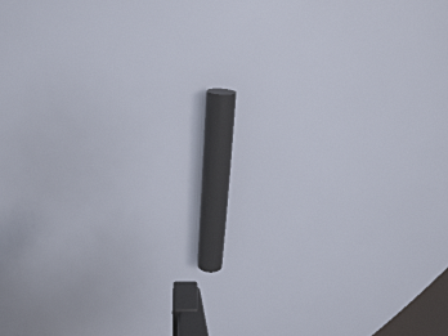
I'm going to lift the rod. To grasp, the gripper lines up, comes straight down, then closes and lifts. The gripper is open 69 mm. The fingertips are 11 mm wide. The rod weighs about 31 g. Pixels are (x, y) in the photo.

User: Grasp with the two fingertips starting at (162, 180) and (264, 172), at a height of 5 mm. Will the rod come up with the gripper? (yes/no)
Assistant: yes
